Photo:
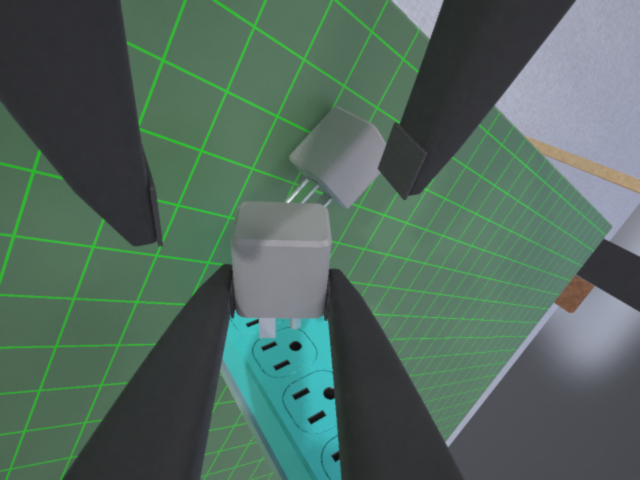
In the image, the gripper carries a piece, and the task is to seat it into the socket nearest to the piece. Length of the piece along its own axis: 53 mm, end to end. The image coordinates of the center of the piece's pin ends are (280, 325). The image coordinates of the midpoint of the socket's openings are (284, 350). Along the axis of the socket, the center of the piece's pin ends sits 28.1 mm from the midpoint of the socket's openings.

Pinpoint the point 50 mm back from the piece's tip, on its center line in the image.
(282, 226)

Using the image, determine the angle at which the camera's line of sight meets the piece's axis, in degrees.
43°

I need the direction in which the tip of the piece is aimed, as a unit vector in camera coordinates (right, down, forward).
[-0.07, 0.82, 0.58]

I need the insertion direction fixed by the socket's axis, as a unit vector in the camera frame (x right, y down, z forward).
[-0.07, 0.82, 0.58]

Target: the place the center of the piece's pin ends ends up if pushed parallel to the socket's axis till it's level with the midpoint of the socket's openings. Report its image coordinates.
(280, 367)

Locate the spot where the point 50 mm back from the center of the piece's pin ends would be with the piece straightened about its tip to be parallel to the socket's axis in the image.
(282, 226)

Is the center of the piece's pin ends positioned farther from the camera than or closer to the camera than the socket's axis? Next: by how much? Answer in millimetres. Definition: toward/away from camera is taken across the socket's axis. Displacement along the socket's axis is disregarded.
Closer, 9.7 mm

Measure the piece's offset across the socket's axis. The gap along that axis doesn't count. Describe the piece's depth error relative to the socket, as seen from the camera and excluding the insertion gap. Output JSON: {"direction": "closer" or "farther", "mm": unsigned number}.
{"direction": "closer", "mm": 9.7}

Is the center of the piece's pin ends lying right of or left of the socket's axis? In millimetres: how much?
Left, 2.0 mm

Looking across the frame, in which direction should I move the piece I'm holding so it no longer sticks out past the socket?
To the right.

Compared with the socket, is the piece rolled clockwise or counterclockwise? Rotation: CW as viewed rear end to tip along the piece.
Clockwise

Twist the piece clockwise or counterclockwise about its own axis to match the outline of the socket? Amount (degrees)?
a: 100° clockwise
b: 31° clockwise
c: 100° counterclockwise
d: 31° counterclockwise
d
